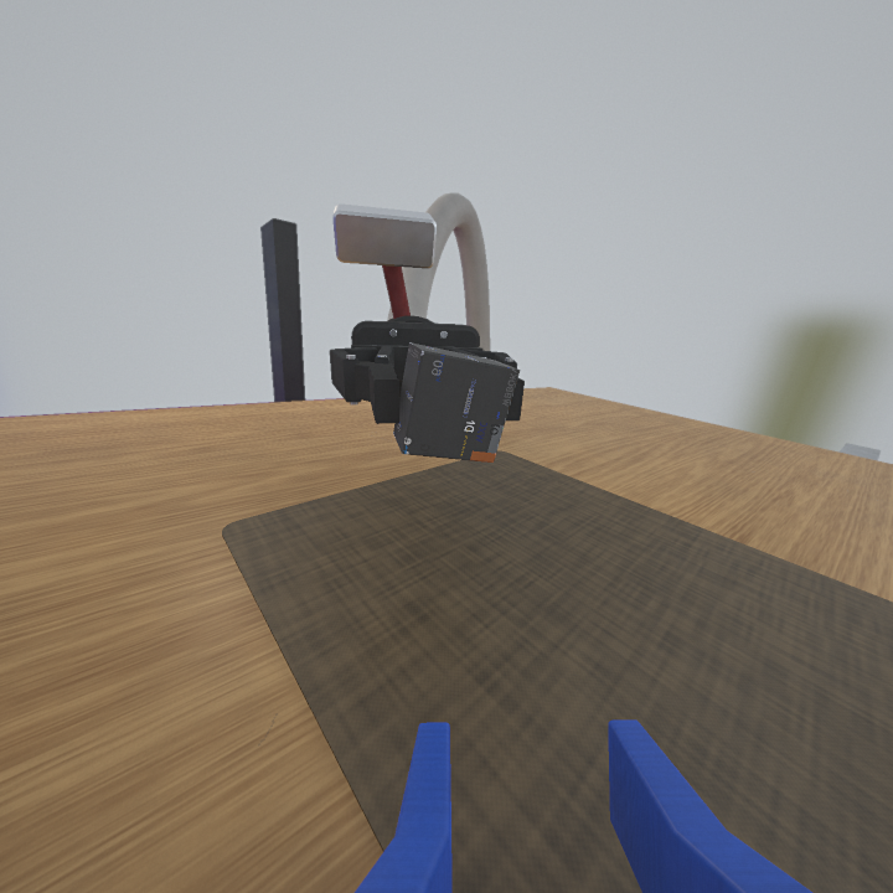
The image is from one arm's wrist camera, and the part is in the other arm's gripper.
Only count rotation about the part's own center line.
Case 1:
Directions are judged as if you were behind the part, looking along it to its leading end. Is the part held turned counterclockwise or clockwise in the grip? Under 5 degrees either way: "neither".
counterclockwise
